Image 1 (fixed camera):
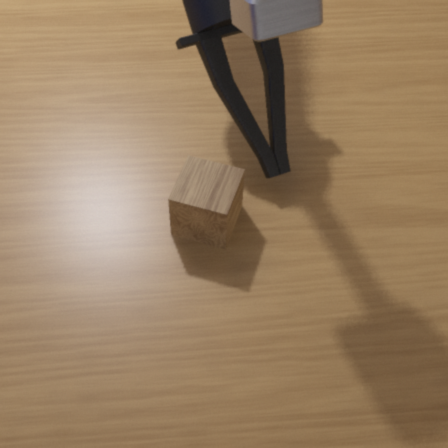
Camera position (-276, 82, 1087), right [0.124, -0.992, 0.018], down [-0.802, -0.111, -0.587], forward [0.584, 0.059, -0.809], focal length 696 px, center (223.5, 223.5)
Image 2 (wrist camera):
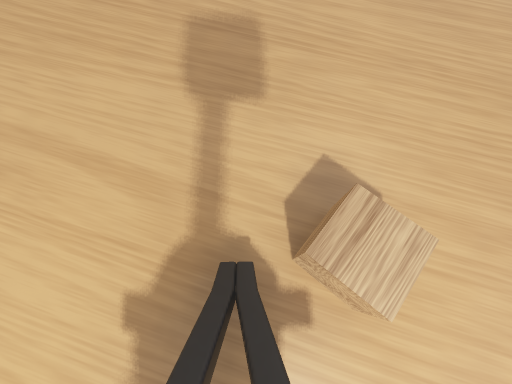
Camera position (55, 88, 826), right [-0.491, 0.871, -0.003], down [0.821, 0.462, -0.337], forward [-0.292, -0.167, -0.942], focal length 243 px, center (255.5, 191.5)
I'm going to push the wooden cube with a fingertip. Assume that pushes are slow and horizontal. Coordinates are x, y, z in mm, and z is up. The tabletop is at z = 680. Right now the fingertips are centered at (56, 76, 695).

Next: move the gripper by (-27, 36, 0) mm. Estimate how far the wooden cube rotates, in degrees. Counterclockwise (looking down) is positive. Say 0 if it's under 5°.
0

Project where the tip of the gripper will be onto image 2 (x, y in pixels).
(322, 257)

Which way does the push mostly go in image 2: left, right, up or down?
right

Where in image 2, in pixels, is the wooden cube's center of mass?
(354, 251)
